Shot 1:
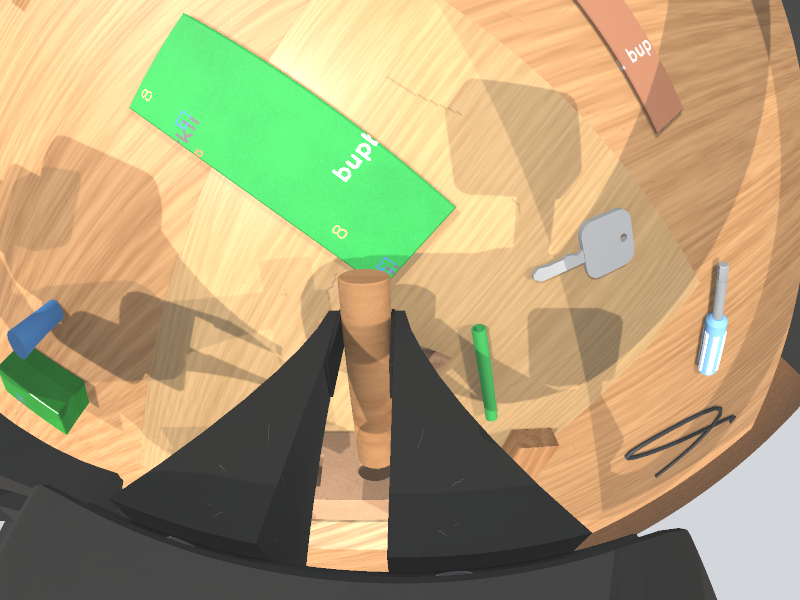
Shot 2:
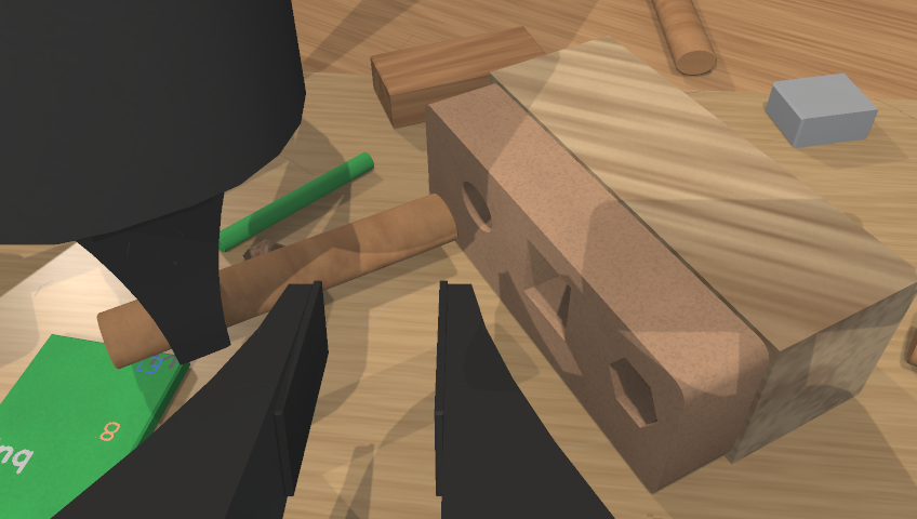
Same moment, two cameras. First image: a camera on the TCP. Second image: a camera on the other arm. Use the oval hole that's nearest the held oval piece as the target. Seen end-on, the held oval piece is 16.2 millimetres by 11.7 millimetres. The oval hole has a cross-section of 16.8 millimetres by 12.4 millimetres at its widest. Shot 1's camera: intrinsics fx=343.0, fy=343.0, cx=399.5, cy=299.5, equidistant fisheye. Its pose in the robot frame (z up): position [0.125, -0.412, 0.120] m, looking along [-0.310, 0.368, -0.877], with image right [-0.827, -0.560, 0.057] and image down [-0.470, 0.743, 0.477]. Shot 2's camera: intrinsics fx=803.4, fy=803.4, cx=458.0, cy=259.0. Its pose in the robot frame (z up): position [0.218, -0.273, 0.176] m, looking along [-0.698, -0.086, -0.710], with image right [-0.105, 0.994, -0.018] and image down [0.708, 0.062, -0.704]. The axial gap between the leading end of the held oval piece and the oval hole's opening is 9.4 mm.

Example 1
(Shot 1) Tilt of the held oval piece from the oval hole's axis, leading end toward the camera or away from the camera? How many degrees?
0.0 degrees
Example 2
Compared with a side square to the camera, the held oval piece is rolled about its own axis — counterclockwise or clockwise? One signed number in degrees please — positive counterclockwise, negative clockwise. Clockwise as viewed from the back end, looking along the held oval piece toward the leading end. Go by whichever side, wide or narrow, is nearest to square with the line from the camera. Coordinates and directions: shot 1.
-6.6
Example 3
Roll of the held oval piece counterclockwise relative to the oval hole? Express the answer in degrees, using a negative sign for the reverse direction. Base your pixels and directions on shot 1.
-3.3
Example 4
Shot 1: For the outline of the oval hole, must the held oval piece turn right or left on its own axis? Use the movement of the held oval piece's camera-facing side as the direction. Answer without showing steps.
right
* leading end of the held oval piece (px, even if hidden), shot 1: (376, 458)
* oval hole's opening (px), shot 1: (375, 469)
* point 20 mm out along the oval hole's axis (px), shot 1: (373, 445)
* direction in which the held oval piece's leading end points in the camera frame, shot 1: [0.00, 0.88, 0.48]
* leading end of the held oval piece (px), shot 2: (445, 216)
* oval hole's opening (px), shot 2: (476, 206)
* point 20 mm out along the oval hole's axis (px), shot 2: (412, 230)
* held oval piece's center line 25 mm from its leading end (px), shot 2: (362, 246)
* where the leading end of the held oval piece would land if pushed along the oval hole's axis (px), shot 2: (475, 205)
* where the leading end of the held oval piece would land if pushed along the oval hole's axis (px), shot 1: (377, 469)
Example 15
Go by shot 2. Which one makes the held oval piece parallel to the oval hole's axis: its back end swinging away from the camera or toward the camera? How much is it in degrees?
0.0 degrees
